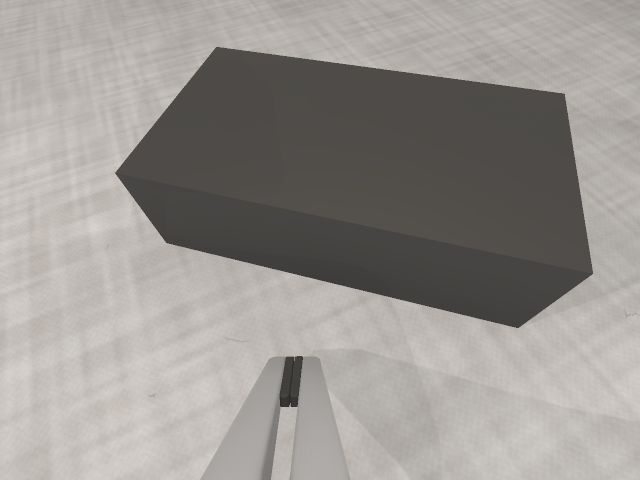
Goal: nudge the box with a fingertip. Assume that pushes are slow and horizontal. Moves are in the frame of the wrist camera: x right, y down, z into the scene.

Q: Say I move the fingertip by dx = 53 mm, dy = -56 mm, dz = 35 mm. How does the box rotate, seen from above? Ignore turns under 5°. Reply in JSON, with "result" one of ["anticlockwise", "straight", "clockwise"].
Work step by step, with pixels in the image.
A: The push goes from (294, 361) to (432, 192).
In the image, it goes mostly up.
The center of mass is at (352, 173). Projected to the push's height, it's at (350, 194).
The push's line passes right of the center of mass.
Pushing up, right of the center of mass, turns it counterclockwise.
Answer: {"result": "anticlockwise"}
